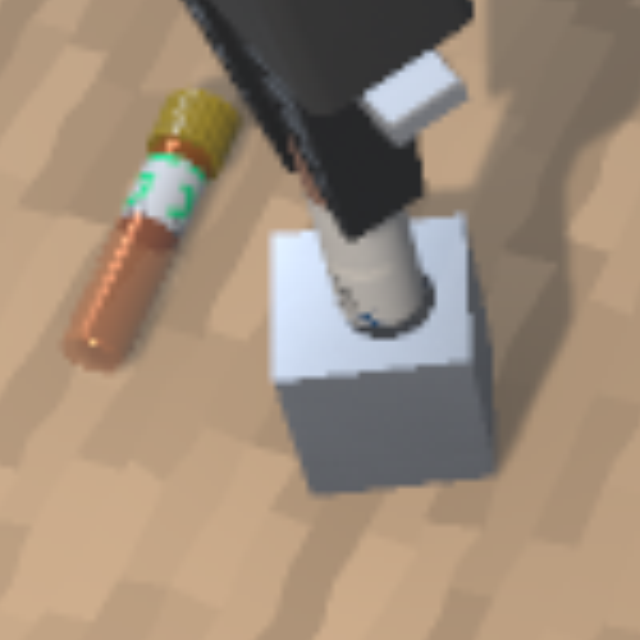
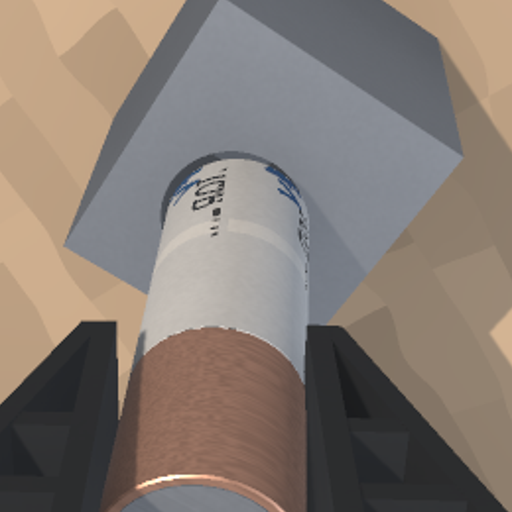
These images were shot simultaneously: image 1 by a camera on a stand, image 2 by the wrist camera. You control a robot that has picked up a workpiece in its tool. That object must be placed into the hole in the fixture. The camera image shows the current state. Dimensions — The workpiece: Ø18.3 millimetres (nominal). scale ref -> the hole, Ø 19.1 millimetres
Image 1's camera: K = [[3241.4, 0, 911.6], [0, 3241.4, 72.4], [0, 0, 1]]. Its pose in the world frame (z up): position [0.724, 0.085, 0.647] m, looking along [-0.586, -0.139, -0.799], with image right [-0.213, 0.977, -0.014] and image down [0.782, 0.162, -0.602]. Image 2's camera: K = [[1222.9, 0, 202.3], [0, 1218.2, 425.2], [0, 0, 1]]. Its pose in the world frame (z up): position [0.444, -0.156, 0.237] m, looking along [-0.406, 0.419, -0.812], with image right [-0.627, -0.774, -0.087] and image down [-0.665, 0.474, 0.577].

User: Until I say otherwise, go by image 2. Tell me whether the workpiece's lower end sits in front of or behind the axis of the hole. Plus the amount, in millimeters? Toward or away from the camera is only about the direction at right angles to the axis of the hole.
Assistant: 1.0 mm in front
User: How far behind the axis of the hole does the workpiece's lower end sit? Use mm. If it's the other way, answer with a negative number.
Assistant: -1.0
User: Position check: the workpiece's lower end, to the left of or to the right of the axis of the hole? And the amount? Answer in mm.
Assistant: 0.7 mm right
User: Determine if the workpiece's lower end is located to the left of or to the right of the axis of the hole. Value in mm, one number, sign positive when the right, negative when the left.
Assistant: 0.7
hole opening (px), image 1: [388, 299]
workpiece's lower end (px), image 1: [380, 291]
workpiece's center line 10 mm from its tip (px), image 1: [373, 263]
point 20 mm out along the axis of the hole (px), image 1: [374, 245]
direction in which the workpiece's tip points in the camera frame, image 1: [0.02, 0.61, 0.79]
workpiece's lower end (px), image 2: [237, 224]
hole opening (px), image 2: [232, 220]
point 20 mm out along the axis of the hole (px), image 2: [221, 294]
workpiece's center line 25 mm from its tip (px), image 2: [225, 323]
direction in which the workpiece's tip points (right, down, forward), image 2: [0.08, -0.58, 0.81]
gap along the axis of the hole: 3.2 mm
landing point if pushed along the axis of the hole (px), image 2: [239, 213]
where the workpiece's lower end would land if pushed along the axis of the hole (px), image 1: [382, 299]
